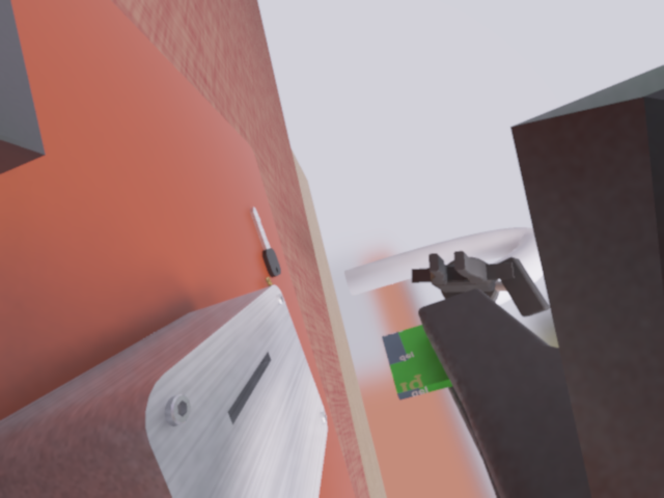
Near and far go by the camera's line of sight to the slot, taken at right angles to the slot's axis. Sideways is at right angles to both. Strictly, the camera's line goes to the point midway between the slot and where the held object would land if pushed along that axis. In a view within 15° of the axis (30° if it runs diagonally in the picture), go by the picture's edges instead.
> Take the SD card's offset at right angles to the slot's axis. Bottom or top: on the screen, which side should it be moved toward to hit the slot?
top
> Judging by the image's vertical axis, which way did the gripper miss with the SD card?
Down
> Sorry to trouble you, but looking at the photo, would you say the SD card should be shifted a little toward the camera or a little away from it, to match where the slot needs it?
toward
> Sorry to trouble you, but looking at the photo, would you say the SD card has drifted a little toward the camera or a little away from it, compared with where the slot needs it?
away
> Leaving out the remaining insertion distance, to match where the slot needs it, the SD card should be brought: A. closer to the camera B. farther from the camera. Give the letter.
A
